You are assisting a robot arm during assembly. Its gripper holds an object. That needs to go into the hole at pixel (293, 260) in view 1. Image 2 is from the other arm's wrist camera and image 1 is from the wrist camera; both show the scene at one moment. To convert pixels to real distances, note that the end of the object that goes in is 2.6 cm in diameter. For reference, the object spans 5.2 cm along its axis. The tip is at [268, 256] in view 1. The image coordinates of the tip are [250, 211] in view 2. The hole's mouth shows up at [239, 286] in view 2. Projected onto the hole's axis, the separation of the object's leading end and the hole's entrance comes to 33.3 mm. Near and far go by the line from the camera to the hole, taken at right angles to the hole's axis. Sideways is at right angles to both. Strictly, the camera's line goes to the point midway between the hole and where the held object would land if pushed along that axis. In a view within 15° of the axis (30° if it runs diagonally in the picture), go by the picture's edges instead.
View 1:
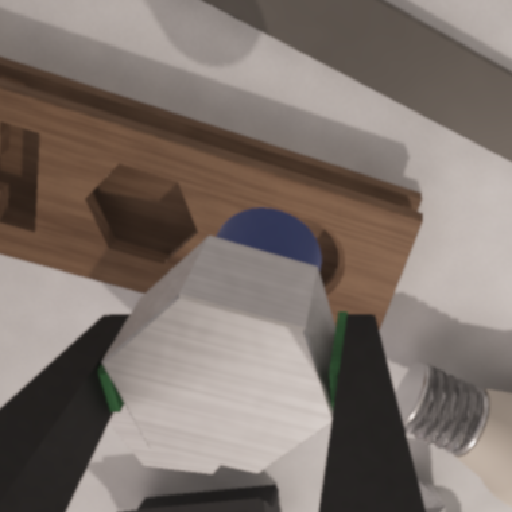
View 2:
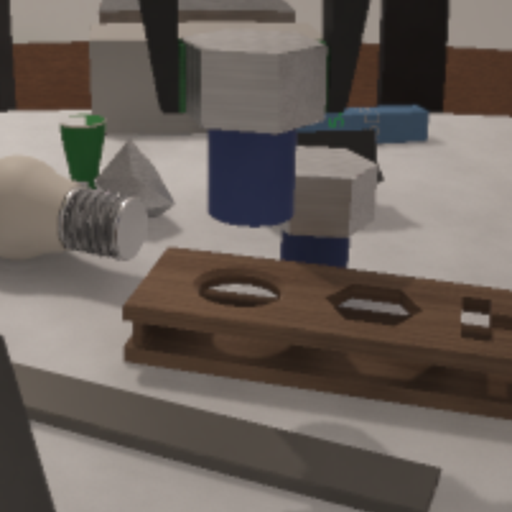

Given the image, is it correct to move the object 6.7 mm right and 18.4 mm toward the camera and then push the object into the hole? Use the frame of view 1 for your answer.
Not yet. That move goes the wrong way. Move the object 6.7 mm right and 18.4 mm away from the camera. Then slide it straight in.
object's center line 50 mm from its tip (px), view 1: [224, 387]
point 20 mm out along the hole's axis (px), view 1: [283, 295]
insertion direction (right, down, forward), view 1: [0.00, -0.55, 0.84]
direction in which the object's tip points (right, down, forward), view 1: [-0.01, -0.55, 0.84]
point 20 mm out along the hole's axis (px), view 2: [242, 229]
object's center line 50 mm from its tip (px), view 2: [252, 46]
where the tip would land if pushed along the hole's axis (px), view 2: [246, 312]
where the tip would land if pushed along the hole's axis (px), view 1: [287, 200]
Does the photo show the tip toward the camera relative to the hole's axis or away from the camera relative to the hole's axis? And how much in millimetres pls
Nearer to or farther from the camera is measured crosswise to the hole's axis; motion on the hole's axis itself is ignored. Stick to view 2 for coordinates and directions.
toward, 19.4 mm
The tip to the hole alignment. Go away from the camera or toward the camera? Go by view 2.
away
